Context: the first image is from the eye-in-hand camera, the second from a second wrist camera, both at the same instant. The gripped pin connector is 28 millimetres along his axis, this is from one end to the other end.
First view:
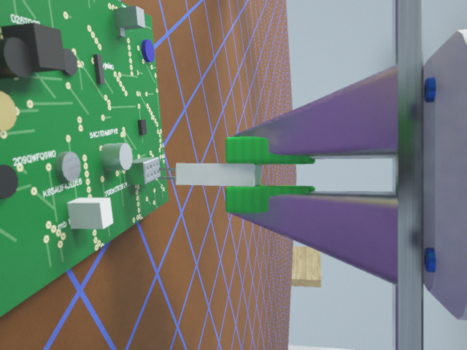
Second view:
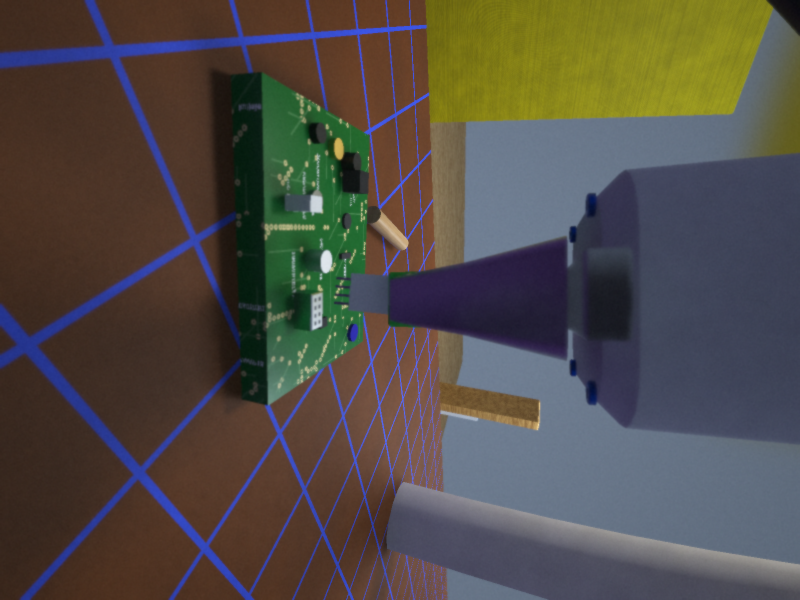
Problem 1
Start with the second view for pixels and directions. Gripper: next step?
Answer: Swing the gripped pin connector's tail end 2.3° farther from the camera, pivoting on its leading end. Turn it 11.0° counterclockwise, as seen from its tail end. Shift the gripped pin connector 7.2 mm down in the image and 1.6 mm farther from the camera. Then push it straight in.
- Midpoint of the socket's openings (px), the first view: [153, 170]
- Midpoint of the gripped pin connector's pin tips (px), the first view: [164, 173]
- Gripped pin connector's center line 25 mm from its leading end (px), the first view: [246, 175]
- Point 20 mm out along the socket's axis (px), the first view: [213, 168]
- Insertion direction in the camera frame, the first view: [-0.98, 0.02, 0.21]
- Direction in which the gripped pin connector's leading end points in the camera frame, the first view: [-0.97, -0.02, 0.24]
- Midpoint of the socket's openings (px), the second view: [317, 311]
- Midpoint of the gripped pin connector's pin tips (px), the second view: [337, 290]
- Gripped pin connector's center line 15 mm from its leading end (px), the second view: [382, 294]
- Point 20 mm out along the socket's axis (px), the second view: [375, 319]
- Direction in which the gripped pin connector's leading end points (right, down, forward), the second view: [-0.94, -0.09, 0.34]
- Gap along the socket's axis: 7.0 mm
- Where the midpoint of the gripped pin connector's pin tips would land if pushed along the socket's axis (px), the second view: [317, 288]
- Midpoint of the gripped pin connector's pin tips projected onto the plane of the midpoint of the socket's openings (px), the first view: [143, 174]

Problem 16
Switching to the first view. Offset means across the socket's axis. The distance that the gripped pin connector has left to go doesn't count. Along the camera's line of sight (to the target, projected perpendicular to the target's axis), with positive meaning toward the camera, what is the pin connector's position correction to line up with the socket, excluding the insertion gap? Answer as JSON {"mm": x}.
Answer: {"mm": -7.3}

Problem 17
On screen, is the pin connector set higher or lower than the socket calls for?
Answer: lower
